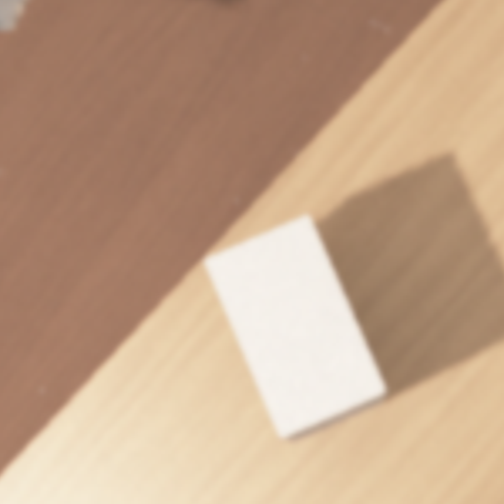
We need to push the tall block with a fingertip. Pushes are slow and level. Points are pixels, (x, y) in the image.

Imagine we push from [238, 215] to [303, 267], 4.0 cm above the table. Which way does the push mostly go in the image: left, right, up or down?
right

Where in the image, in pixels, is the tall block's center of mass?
[300, 337]

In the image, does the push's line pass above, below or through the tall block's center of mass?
Above it

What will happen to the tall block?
It slides, and turns clockwise by about 25° (seen from above).
